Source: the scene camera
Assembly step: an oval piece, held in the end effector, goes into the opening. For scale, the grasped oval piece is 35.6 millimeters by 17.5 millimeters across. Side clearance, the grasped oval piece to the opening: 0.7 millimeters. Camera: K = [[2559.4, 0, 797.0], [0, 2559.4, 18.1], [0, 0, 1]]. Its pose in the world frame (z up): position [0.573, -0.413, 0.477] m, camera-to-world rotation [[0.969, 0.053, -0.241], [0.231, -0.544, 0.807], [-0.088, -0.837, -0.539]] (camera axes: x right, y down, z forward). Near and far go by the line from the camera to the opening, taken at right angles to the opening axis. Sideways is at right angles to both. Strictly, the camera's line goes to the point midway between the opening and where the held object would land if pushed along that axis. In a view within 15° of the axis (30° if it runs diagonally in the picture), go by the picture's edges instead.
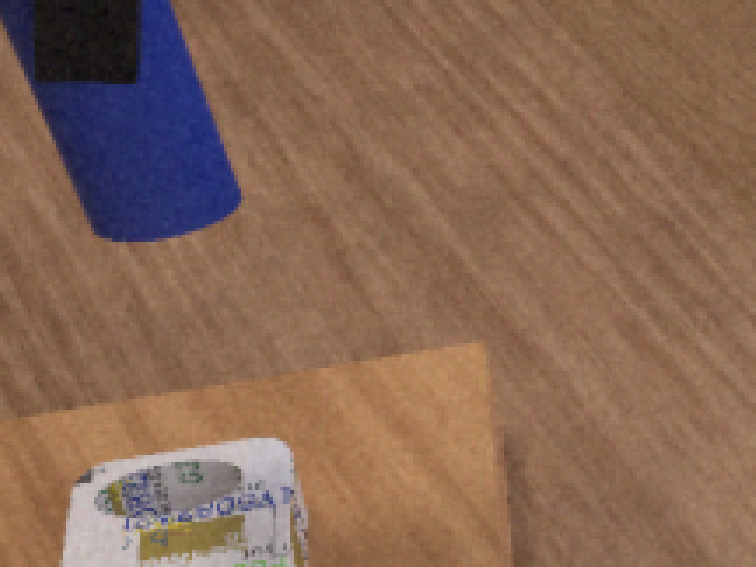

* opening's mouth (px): (169, 488)
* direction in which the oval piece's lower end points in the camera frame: [0.10, 0.72, 0.68]

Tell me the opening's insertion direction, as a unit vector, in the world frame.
[0.00, 0.00, -1.00]

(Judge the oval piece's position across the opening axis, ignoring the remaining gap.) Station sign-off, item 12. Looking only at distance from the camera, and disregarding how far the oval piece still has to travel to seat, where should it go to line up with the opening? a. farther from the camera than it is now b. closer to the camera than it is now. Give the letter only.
b

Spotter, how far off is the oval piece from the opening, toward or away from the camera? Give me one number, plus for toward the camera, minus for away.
-4.0 mm

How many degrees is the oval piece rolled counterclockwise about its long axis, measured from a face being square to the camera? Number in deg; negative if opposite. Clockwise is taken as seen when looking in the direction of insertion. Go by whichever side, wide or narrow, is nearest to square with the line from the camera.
-16
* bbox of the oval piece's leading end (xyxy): [93, 181, 241, 242]
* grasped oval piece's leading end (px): (167, 211)

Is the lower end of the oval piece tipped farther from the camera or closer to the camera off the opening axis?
farther

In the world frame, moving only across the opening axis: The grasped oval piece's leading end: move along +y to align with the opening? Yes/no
no

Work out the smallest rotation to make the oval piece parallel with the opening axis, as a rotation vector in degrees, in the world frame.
[-11, -2, 0]

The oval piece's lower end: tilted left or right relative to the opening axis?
right

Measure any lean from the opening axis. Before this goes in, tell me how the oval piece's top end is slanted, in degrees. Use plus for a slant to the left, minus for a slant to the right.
+5°

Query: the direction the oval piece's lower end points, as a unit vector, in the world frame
[-0.03, 0.18, -0.98]
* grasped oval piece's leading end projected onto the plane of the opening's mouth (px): (235, 456)
